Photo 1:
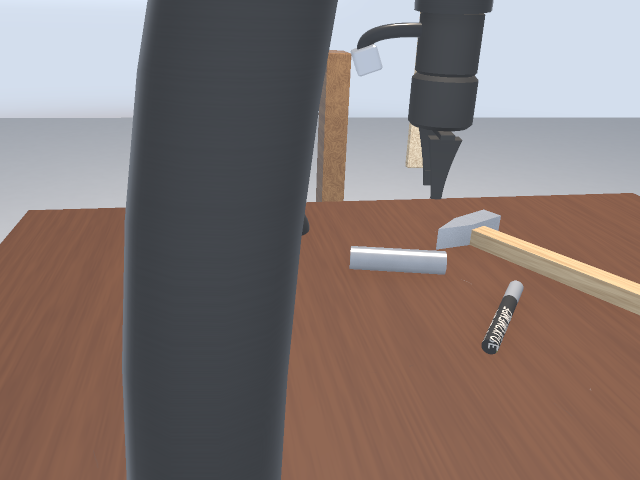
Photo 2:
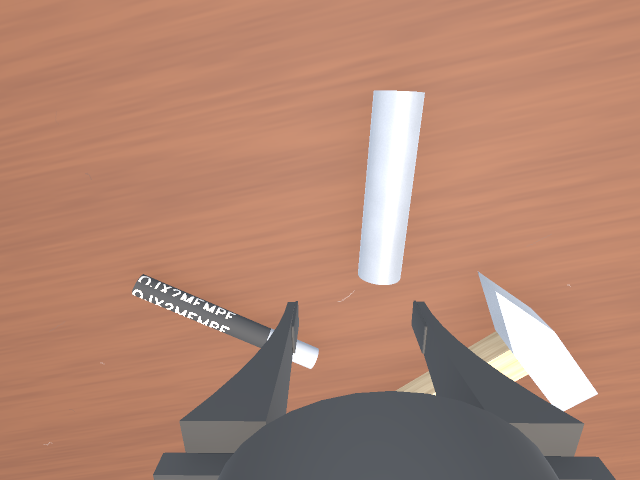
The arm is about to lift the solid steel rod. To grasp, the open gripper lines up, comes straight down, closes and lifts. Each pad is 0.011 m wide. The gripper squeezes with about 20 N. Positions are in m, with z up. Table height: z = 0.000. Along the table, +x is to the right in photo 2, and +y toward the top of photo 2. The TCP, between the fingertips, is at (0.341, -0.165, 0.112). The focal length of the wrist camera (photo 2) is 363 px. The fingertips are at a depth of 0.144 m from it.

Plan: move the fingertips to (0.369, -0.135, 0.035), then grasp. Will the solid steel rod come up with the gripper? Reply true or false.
false

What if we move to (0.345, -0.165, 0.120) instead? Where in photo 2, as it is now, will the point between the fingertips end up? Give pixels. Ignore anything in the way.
(365, 324)

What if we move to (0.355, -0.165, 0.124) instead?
(395, 331)

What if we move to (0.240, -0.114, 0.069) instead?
(133, 164)
